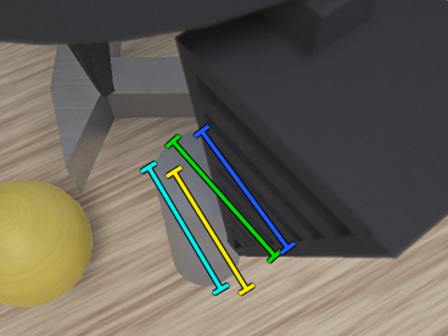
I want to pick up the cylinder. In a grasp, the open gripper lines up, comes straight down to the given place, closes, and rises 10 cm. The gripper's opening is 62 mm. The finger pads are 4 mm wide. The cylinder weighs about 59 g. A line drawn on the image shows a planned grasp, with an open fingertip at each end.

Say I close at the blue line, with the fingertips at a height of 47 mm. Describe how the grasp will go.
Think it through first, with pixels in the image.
Open fingertips: (201, 131) and (287, 248)
Way in: clear.
The fingers overlap it by 31 mm from their tips.
They meet a corner or a slope.
That's too steep for friction to hold.
Answer: It slips out as the fingers close.
